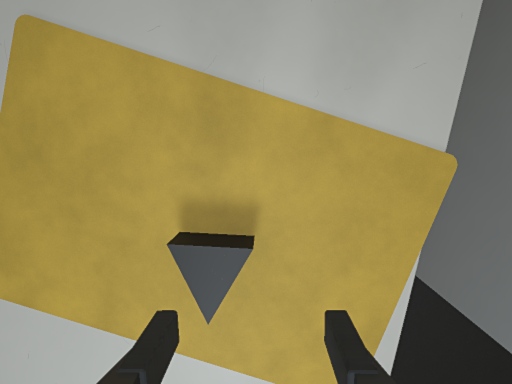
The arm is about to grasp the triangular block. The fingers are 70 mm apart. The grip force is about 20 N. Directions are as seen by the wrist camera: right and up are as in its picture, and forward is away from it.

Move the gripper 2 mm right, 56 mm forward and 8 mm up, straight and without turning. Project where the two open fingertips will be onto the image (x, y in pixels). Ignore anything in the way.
[204, 273] and [305, 273]

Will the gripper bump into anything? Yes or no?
No
